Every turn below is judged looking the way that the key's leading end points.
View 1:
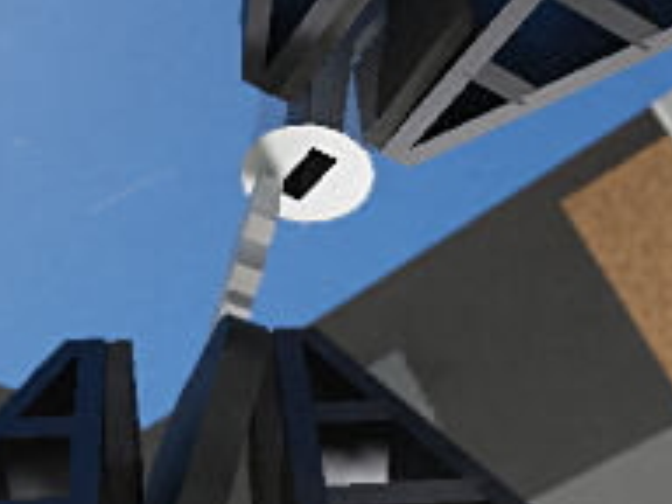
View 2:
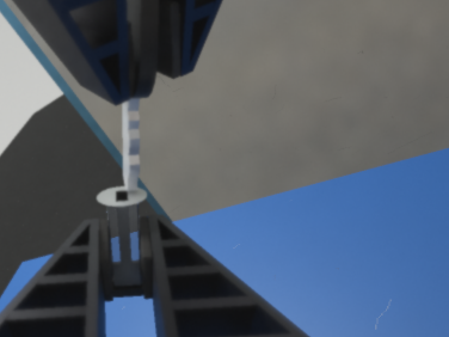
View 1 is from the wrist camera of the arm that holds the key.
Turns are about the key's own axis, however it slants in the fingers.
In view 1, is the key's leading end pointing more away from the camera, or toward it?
away
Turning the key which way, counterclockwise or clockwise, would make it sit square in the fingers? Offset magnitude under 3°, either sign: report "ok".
counterclockwise
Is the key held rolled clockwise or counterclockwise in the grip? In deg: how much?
17.1° clockwise
